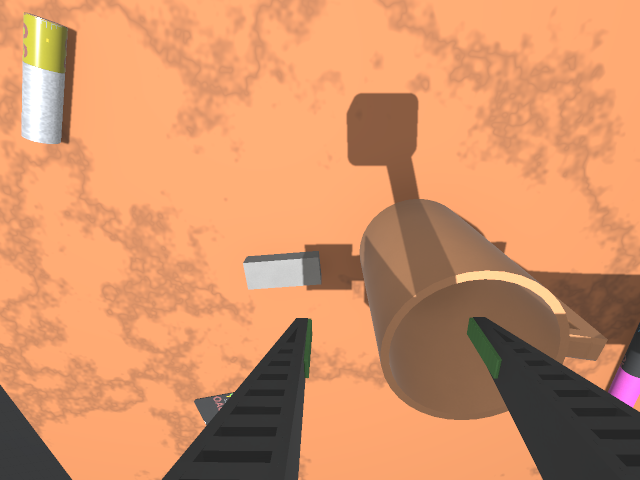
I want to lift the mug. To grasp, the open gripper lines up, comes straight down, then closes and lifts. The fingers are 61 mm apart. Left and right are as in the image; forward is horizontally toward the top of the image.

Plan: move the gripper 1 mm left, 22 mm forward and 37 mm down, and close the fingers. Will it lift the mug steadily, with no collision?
No.
